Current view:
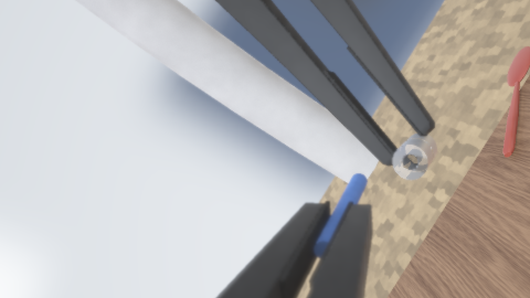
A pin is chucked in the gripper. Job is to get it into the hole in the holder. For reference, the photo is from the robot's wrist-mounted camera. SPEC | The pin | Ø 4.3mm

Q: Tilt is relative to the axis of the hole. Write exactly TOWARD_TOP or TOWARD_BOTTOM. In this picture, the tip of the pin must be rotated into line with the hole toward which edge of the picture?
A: TOWARD_BOTTOM
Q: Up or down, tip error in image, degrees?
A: Up 8°
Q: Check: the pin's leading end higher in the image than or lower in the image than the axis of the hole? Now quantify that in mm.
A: lower, 0.4 mm
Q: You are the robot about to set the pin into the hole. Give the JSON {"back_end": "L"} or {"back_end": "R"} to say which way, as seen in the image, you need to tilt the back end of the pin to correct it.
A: {"back_end": "L"}
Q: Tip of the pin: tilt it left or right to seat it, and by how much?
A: Right by 3°
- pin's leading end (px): (359, 180)
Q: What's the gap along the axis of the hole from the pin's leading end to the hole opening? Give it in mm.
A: Unclear from nearly end-on: about 7 to 26 mm. A side view would help.
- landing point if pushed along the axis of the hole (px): (378, 163)
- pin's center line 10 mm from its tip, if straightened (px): (349, 190)
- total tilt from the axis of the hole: 8°
